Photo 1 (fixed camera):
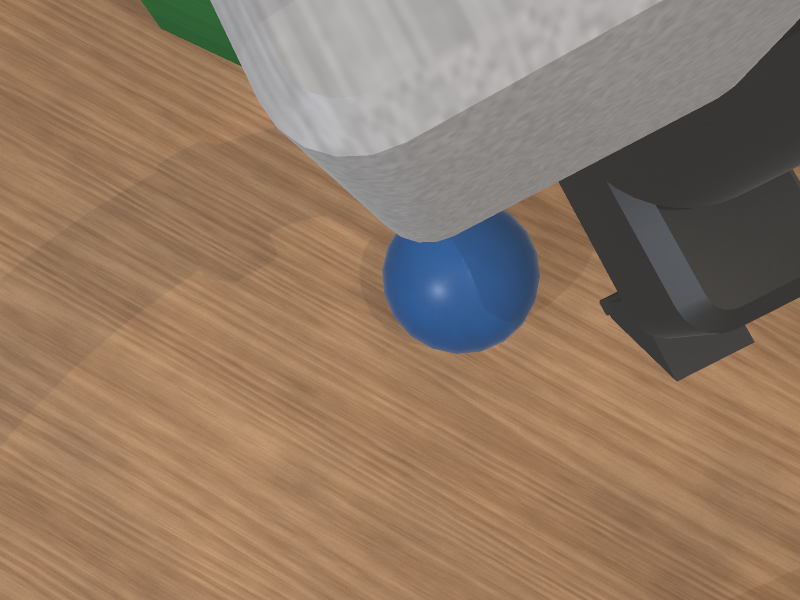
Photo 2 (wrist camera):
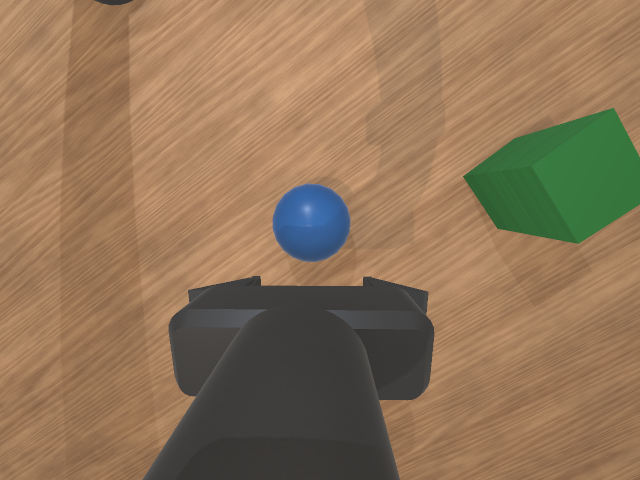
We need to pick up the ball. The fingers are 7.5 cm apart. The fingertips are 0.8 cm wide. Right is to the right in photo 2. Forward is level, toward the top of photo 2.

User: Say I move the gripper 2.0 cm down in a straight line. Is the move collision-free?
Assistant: Yes
